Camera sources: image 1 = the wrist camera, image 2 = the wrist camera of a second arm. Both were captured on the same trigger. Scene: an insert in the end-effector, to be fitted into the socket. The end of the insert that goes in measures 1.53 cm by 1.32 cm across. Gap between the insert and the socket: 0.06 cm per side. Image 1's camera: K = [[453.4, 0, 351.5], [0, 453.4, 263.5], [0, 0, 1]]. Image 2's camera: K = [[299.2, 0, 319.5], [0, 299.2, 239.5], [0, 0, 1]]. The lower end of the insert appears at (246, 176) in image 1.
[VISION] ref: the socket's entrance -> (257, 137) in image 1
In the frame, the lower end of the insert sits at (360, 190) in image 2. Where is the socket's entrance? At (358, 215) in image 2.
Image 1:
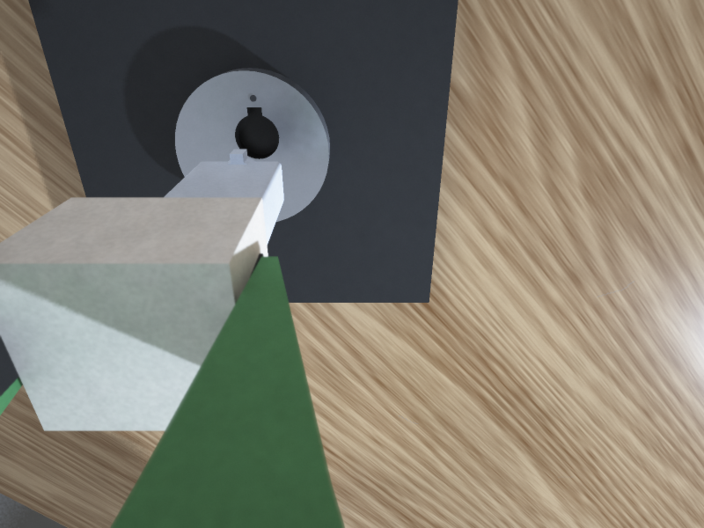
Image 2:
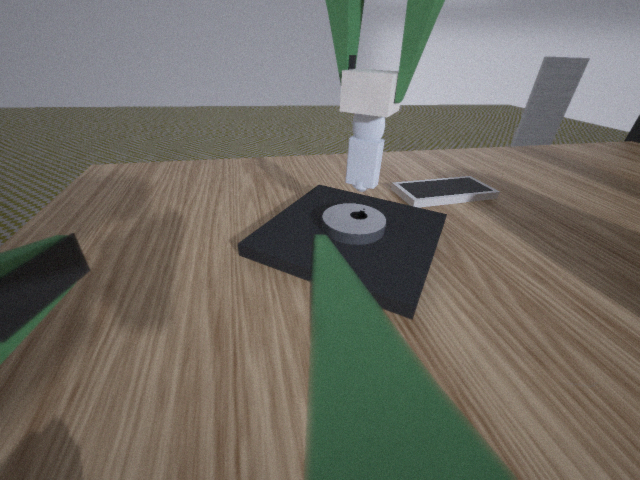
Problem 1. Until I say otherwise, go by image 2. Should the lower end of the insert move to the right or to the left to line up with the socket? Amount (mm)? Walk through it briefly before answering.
Tip at (360, 190), socket at (358, 215)
Gap along the axis ≈ 24.5 mm
Pushed straight in, it lands at (357, 218)
Its miss has a component of 1.0 px to the left
Scale that way ≈ 1.25 px/mm
Offset = 1.0 / 1.25 = 0.8 mm
So: 0.8 mm right
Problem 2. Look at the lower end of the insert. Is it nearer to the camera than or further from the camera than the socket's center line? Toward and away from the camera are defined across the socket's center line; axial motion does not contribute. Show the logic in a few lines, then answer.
Image 2: tip at (360, 190), socket at (358, 215)
Image 1: tip at (246, 176), socket at (257, 137)
Let g be the gap along the axis, d the offset away from image 2's camera, and s the offset to the right in image 2
s ≈ -0.8 mm
In image 2 it looks 19.1 mm out along the axis: 0.88 g + 0.47 d = 19.1
In image 1 it looks 4.4 mm across the axis (right is positive): -0.87 d + 0.5 s = 4.4
Solving: g = 24.7 mm, d = -5.5 mm
So: Nearer
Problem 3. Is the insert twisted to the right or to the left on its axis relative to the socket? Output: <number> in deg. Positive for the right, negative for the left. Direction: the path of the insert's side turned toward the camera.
0
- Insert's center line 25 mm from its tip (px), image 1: (224, 208)
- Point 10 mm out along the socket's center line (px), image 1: (251, 144)
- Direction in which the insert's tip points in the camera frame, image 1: [0.00, -0.48, 0.88]
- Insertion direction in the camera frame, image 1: [0.00, -0.48, 0.88]
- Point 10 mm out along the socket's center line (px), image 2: (360, 204)
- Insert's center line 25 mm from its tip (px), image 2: (364, 157)
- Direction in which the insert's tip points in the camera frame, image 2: [-0.03, 0.84, 0.55]
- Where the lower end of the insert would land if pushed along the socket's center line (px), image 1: (261, 154)
